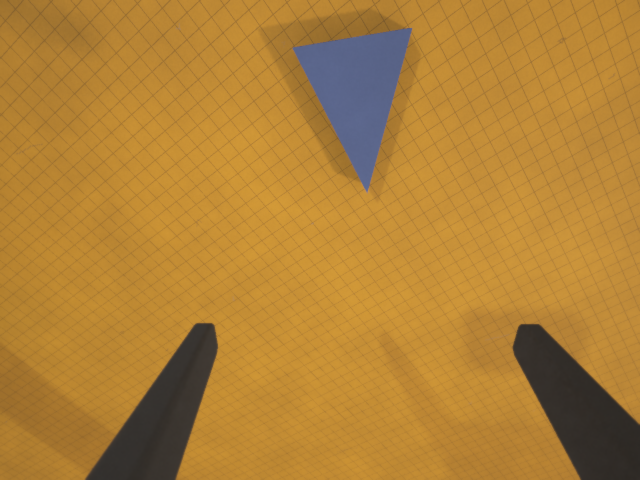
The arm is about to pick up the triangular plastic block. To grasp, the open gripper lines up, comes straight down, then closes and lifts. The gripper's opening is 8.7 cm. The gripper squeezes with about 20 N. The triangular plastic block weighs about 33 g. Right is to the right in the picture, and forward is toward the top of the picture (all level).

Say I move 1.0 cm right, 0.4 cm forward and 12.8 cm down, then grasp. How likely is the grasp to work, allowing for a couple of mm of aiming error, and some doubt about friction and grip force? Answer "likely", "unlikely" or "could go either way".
likely
